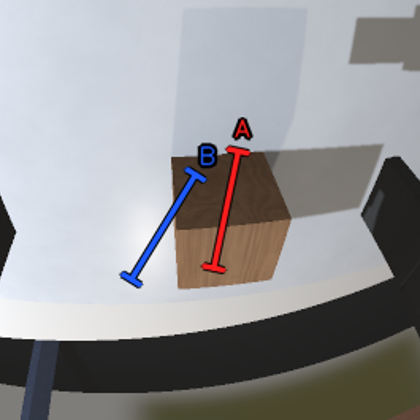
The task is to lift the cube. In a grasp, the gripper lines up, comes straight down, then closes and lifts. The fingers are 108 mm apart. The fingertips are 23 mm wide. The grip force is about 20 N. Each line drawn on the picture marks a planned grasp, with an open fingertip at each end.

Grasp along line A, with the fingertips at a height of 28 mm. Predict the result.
It's held firmly, and lifts cleanly.
